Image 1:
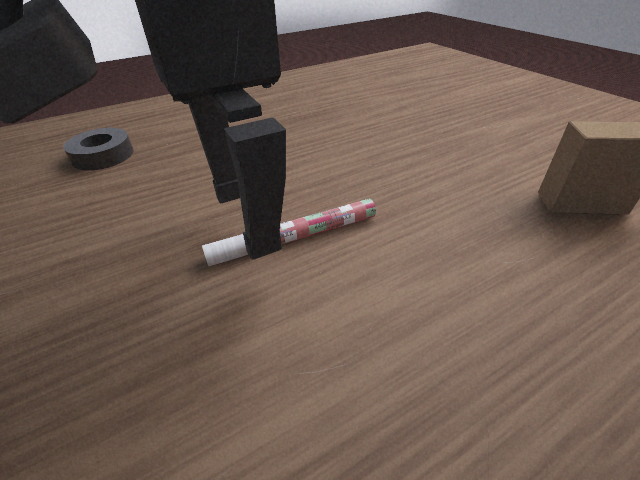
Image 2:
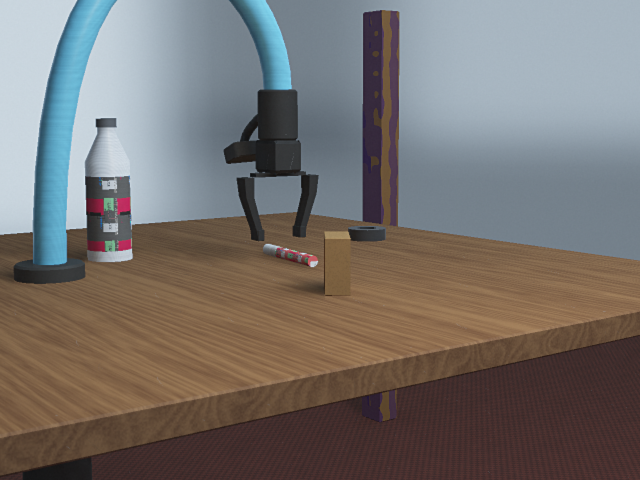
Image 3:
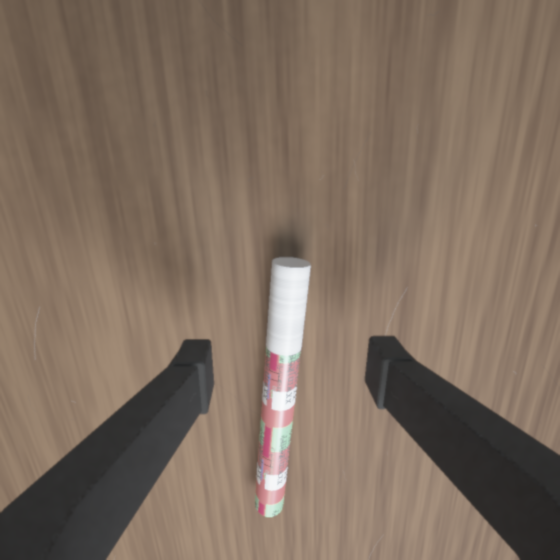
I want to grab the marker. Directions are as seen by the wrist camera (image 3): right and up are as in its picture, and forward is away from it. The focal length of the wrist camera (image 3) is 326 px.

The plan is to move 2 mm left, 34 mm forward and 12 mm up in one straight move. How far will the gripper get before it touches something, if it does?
About 29 mm
